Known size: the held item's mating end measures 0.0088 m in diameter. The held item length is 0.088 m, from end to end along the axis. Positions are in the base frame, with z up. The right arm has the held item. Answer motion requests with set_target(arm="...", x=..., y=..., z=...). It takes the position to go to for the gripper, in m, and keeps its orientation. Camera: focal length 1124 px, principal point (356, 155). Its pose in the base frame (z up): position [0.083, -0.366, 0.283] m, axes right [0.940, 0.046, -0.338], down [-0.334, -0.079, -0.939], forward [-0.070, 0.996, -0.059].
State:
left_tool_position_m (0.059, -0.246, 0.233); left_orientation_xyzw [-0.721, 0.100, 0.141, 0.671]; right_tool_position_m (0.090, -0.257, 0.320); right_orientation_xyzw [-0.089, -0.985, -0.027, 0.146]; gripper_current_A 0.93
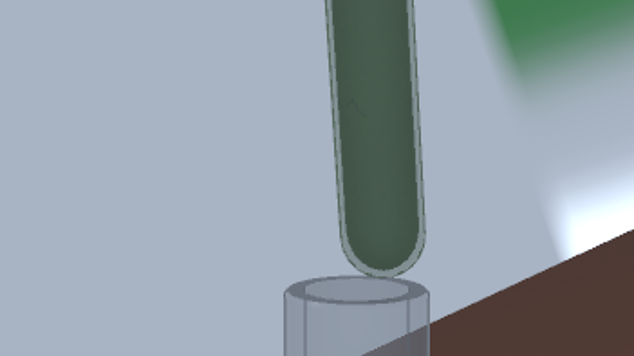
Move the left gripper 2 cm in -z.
set_target(arm="left", x=0.059, y=-0.246, z=0.213)
